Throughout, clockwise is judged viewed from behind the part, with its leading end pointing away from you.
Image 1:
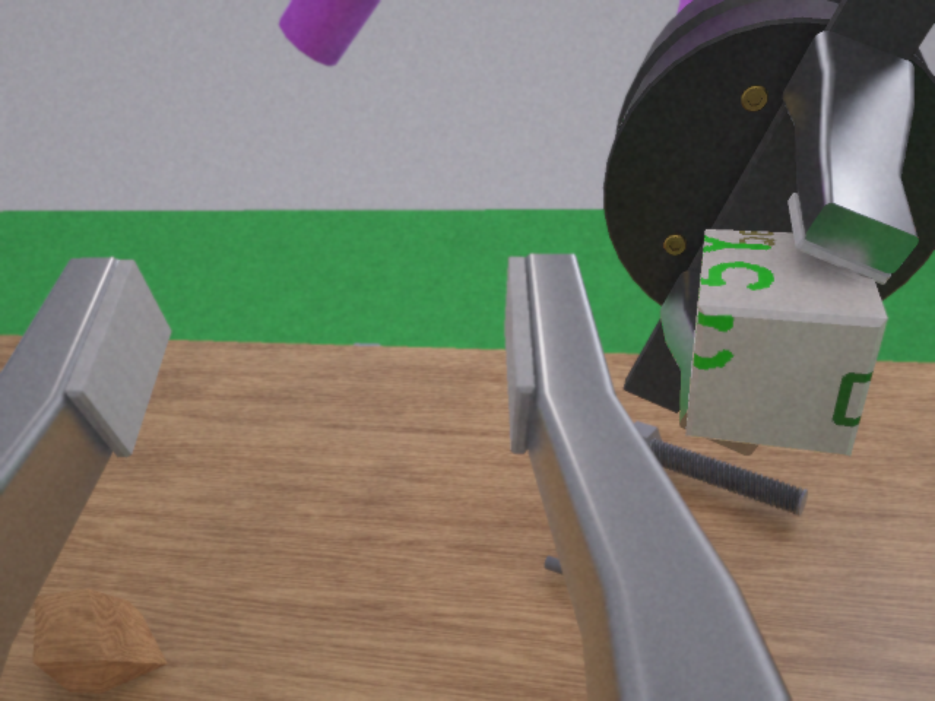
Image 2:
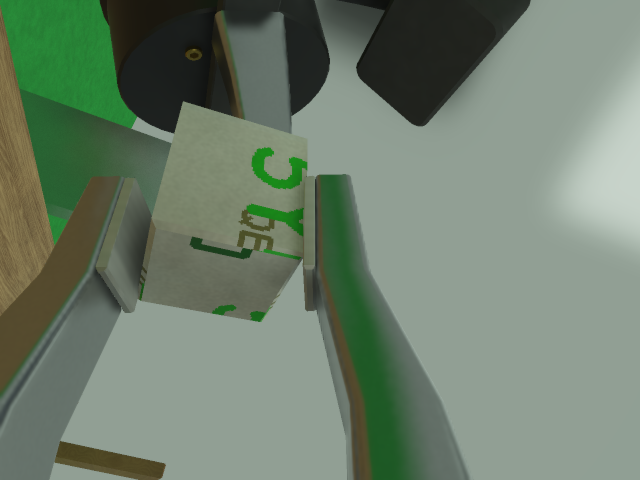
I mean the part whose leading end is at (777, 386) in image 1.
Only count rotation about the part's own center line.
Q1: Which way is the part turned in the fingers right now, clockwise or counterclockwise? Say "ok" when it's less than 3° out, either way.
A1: Clockwise
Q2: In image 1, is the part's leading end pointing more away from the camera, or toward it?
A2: Toward
